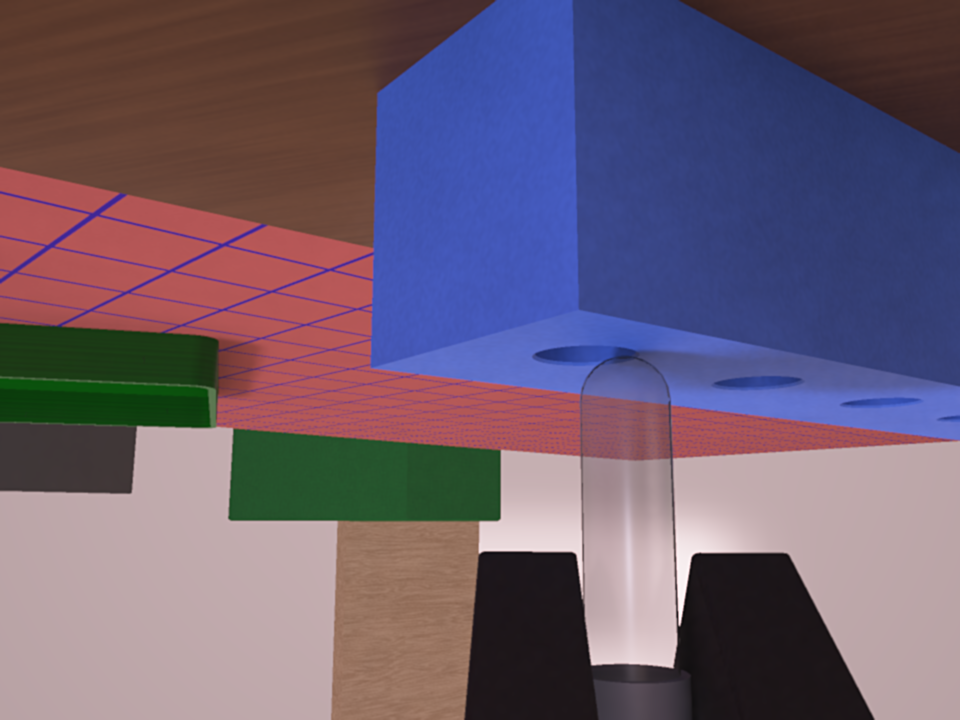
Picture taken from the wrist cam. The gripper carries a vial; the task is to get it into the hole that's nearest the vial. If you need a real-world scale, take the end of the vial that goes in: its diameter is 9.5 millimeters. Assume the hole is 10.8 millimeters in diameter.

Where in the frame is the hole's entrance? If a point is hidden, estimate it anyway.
(585, 356)
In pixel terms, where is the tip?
(623, 357)
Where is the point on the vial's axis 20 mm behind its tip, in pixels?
(628, 548)
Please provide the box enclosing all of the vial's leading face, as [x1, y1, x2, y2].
[614, 355, 632, 358]
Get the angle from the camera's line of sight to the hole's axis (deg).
79
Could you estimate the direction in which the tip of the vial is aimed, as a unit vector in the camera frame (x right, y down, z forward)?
[0.01, -0.98, 0.19]
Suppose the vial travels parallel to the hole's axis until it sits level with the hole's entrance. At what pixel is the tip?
(623, 355)
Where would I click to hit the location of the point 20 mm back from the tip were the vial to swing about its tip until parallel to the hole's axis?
(629, 548)
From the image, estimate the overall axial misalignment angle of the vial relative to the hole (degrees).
0
